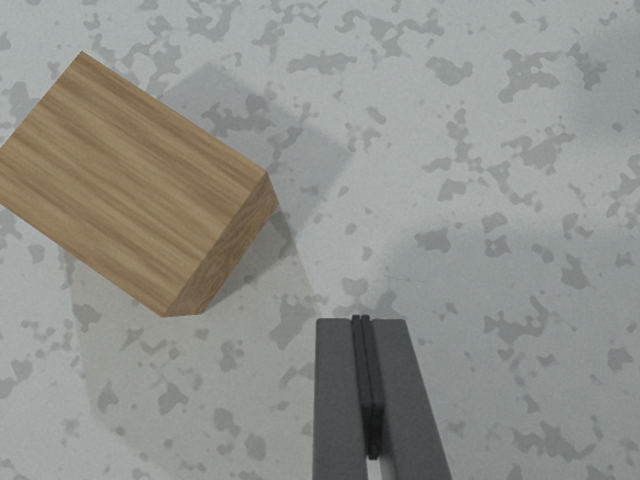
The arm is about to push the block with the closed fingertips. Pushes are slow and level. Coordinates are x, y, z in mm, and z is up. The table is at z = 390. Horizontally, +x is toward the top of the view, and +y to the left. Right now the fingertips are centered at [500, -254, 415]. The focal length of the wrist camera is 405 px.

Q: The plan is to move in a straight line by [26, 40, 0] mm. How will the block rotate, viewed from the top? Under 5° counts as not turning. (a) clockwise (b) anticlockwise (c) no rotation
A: c

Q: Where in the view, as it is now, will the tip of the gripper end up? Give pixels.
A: [200, 232]

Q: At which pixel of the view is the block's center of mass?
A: [147, 194]
